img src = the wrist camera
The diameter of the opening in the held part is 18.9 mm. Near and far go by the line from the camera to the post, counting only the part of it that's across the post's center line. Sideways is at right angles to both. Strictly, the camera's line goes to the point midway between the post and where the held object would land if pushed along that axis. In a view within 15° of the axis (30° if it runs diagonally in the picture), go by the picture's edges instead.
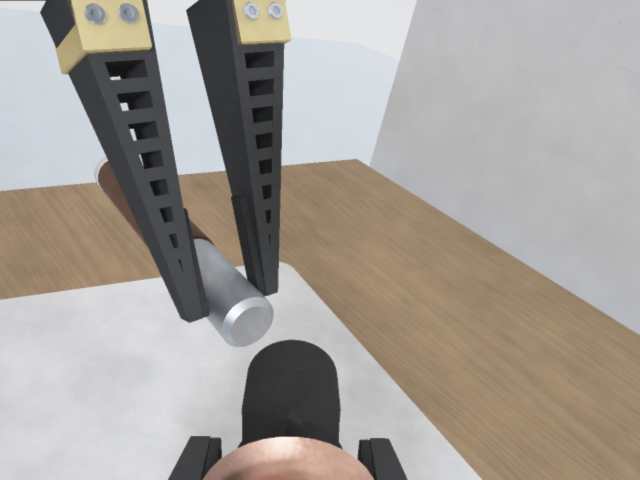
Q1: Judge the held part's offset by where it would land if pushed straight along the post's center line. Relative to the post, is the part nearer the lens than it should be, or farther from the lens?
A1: Farther
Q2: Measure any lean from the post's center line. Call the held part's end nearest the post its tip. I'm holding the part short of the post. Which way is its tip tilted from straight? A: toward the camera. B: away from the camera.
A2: B
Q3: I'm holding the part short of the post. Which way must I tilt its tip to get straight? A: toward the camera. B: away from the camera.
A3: A
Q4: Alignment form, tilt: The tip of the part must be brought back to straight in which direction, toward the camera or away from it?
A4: The tip must be brought back 23° toward the camera.
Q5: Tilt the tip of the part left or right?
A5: Left
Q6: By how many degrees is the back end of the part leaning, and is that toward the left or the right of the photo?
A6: 24°, toward the left.
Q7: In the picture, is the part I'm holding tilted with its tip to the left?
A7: No
